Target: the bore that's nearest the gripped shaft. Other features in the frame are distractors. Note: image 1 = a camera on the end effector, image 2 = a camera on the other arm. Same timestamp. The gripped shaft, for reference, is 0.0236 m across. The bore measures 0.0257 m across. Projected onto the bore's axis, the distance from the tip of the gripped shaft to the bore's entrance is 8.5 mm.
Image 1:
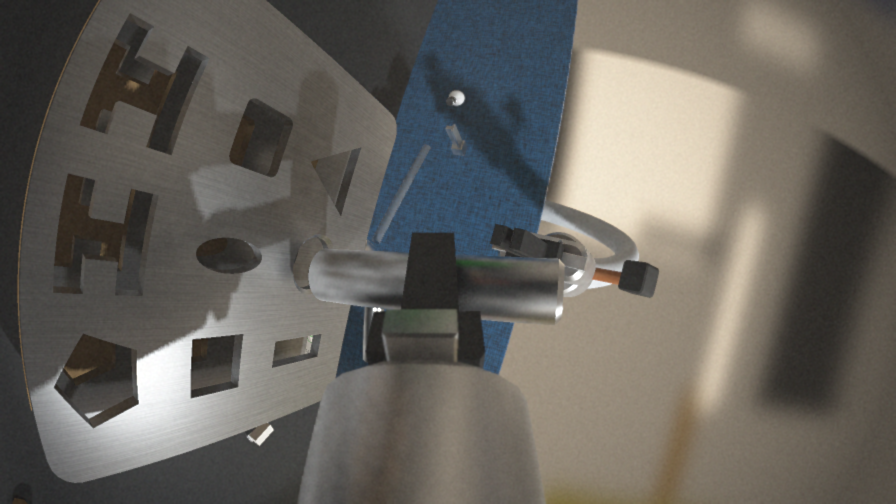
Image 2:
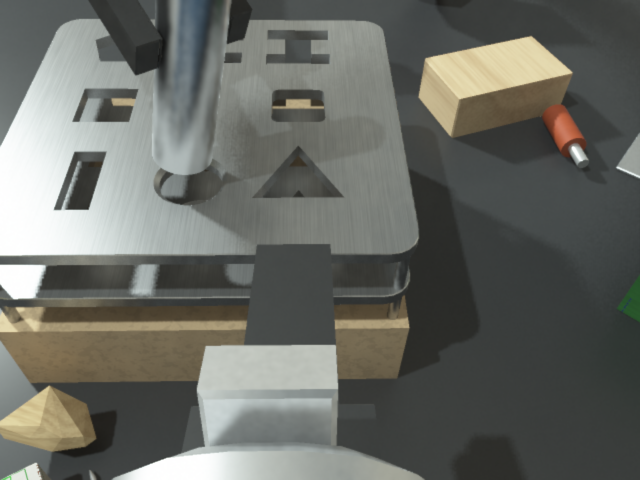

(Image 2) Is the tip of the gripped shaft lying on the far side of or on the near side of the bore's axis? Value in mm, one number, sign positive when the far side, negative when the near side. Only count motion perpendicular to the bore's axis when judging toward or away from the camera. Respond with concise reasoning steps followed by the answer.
Image 2: tip at (182, 157), bore at (190, 179)
Image 1: tip at (322, 274), bore at (315, 264)
Let g be the gap along the axis, d the offset away from image 2's camera, and s the offset to the right in image 2
s ≈ -1.6 mm
In image 2 it looks 8.9 mm out along the axis: 0.74 g + 0.67 d = 8.9
In image 1 it looks 4.6 mm out along the axis: 0.77 g - 0.59 d - 0.25 s = 4.6
Solving: g = 8.5 mm, d = 3.9 mm
Answer: +3.9
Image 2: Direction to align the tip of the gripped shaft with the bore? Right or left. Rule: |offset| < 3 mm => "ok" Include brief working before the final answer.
Tip at (182, 157), bore at (190, 179)
Gap along the axis ≈ 8.5 mm
Pushed straight in, it lands at (185, 173)
Its miss has a component of 4.1 px left
Scale that way ≈ 2.49 px/mm
Offset = 4.1 / 2.49 = 1.6 mm
Answer: ok
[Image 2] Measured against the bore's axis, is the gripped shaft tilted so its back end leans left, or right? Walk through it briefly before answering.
Tip at (182, 157)
50 mm back along its center line: (190, 48)
If it were straight, that would be at (160, 45)
The difference has a component of 29.0 px right
At about 3.0 px/mm, that's 29.0 / 3.0 = 9.7 mm
Its back end leans asin(9.7 / 50) = 11° that way, so its tip points left
Answer: Right
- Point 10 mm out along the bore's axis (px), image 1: (330, 270)
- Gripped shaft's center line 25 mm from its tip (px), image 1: (368, 278)
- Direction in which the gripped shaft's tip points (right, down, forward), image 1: [-0.95, -0.04, 0.31]
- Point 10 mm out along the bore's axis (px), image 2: (186, 160)
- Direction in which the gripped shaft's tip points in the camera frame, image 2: [-0.22, 0.65, 0.73]
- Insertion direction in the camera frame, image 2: [-0.02, 0.66, 0.75]
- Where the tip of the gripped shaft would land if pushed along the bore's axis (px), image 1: (309, 269)
